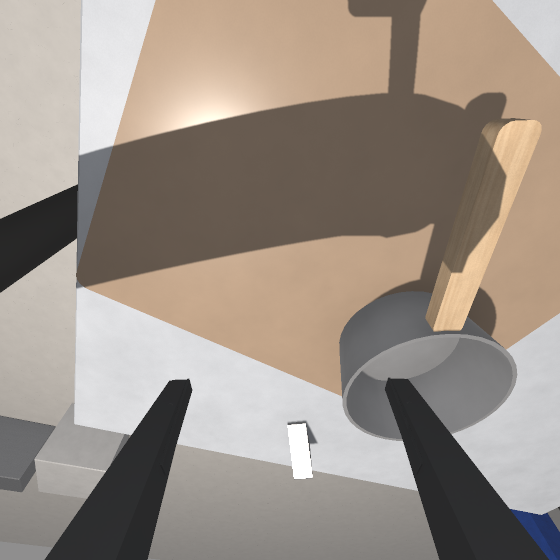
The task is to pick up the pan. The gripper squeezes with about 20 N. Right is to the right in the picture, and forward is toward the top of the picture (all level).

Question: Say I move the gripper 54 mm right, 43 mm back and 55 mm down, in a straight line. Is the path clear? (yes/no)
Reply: yes

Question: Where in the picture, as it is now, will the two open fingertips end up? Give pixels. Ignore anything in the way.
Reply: (300, 357) and (427, 356)

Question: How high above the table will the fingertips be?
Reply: 92 mm
